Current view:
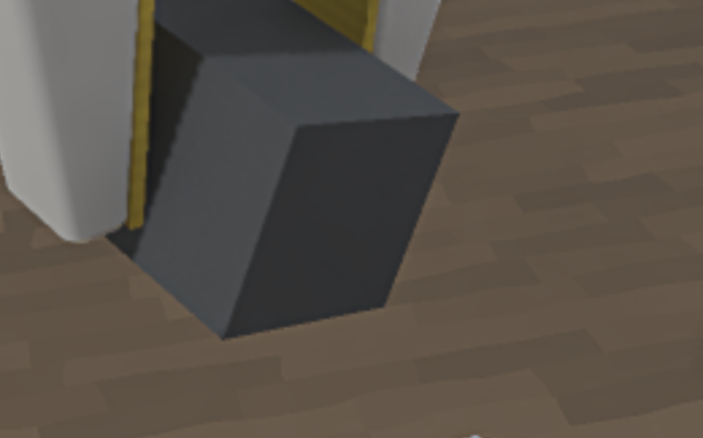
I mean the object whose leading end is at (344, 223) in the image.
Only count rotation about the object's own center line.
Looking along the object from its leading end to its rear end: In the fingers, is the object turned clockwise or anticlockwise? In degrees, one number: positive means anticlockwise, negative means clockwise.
-17
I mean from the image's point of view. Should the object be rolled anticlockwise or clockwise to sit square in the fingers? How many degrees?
17 deg anticlockwise
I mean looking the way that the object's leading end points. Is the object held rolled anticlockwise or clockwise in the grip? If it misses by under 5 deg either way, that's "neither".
Anticlockwise
